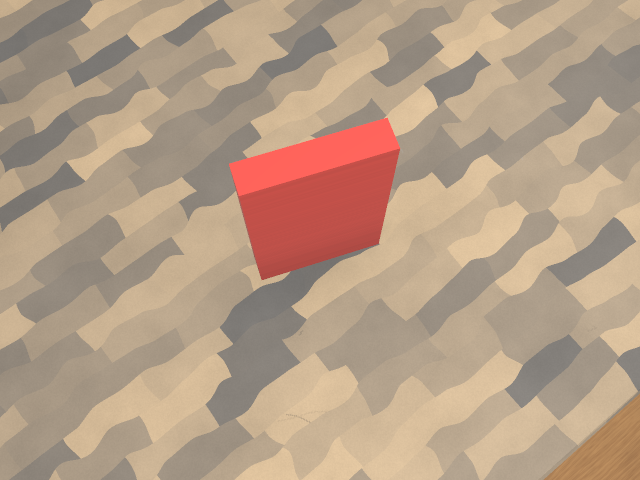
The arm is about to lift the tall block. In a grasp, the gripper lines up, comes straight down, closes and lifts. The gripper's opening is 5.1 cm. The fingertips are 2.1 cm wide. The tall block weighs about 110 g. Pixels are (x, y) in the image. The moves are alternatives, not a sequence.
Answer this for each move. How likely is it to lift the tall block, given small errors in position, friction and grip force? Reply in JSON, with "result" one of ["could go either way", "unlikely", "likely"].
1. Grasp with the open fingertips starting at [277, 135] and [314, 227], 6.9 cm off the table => {"result": "likely"}
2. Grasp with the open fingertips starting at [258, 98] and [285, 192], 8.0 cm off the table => {"result": "unlikely"}
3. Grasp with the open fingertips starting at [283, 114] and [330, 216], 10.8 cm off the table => {"result": "likely"}
